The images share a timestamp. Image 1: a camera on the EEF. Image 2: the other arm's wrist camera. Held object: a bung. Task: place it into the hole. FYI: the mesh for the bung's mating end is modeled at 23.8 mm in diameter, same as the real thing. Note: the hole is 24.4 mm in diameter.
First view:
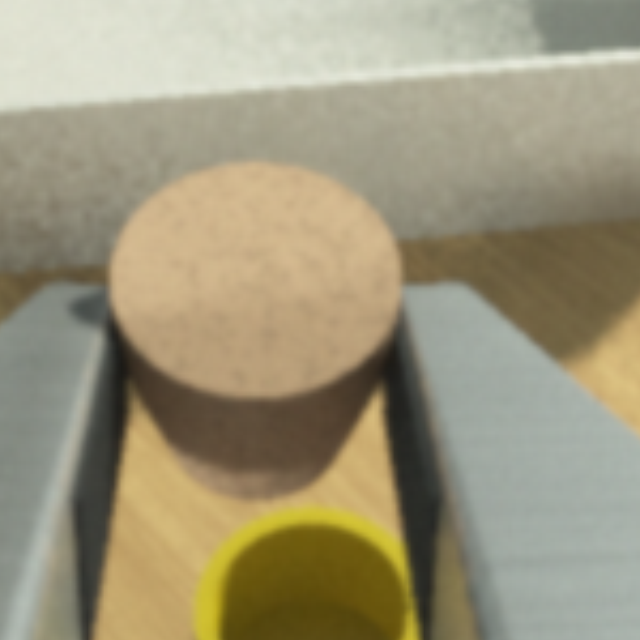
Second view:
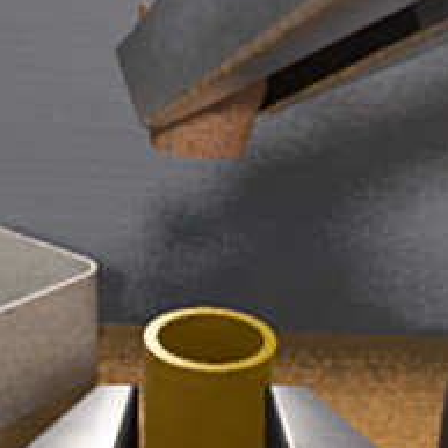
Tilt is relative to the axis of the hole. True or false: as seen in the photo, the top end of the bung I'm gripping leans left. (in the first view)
False
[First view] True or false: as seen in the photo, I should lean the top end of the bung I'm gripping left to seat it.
True
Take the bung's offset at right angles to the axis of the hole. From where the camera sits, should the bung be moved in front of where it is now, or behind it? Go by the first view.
in front
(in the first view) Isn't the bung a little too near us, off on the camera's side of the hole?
No
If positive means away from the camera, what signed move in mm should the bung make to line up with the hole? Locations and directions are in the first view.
-2 mm
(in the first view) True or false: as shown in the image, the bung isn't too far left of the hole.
False
